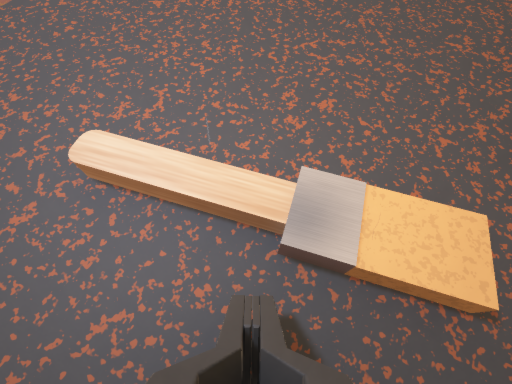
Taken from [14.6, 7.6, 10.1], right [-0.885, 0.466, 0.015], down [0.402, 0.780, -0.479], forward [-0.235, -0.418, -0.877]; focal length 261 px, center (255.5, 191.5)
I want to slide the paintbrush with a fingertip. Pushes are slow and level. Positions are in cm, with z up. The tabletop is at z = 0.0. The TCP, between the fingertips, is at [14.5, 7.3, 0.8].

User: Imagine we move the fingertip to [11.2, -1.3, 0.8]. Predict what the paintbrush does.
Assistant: It slides, and turns clockwise by about 35° (seen from above).
